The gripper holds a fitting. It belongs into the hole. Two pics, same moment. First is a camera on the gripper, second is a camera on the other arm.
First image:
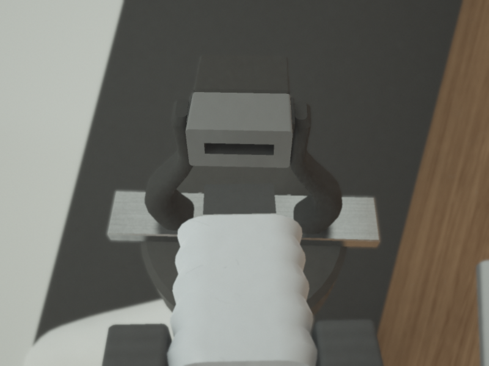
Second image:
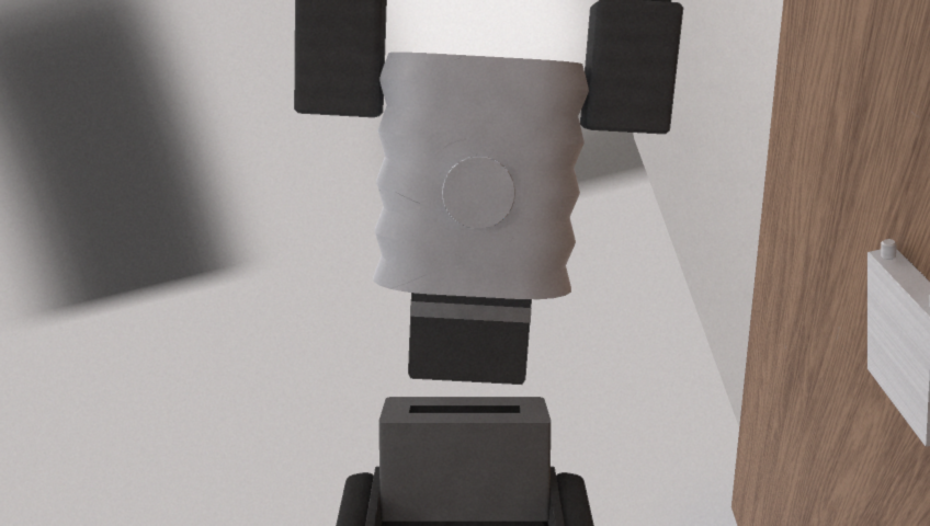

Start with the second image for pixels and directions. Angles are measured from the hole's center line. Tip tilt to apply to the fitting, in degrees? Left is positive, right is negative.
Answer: -3°
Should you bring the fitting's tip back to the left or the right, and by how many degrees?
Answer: The right, 3°
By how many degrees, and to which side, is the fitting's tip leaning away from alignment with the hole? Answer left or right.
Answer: 3 degrees, left
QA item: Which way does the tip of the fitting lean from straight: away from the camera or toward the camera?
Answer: The tip leans 3° away from the camera.
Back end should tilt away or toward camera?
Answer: away
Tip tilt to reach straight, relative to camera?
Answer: 3° toward the camera.
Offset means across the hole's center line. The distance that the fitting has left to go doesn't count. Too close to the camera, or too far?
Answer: Too close.
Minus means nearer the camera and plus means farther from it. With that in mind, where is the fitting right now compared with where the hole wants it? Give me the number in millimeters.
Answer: -6 mm
